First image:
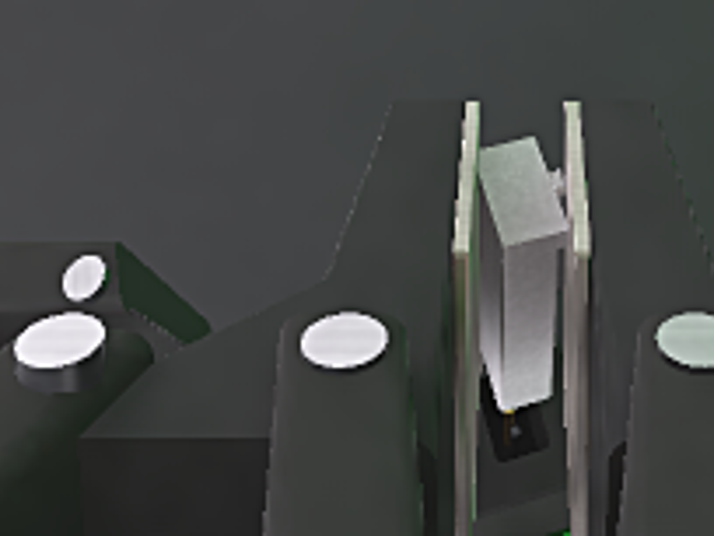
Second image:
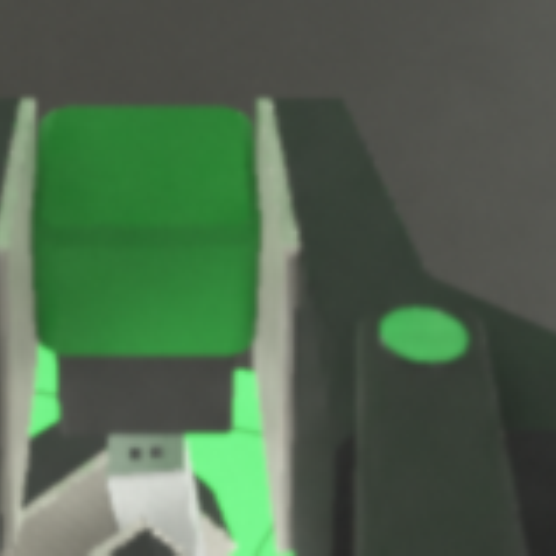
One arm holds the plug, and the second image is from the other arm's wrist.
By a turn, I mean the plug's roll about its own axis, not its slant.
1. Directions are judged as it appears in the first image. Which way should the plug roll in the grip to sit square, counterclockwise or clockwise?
clockwise
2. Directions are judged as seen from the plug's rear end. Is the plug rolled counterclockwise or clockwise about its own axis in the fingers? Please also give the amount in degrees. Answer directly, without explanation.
counterclockwise, 17°
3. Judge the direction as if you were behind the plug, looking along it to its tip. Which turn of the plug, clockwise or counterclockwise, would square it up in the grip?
clockwise
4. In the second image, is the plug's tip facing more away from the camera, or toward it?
toward
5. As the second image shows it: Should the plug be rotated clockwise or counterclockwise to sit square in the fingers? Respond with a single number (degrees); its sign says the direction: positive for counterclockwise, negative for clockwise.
17
